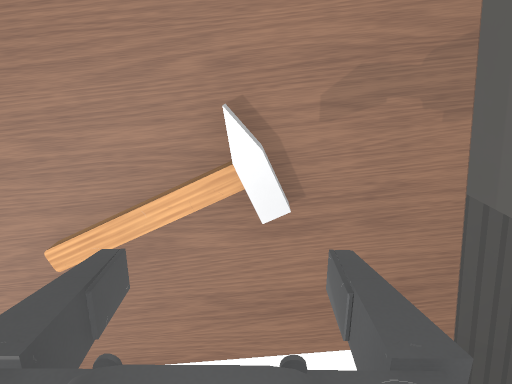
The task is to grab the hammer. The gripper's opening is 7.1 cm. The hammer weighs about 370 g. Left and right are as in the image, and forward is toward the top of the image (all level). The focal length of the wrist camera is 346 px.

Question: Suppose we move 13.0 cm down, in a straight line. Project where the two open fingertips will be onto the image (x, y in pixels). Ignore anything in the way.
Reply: (192, 175) and (291, 176)

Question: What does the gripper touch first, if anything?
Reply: Nothing
